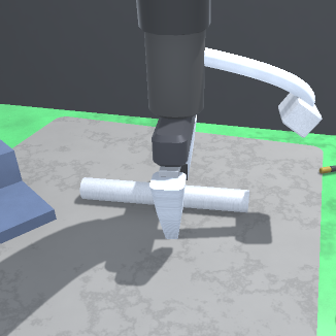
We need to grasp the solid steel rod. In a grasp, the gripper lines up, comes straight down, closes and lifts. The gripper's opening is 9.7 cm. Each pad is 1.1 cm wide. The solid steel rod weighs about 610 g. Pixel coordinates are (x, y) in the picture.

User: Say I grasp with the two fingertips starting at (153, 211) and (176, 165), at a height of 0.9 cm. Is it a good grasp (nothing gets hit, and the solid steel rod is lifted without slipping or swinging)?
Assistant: Yes
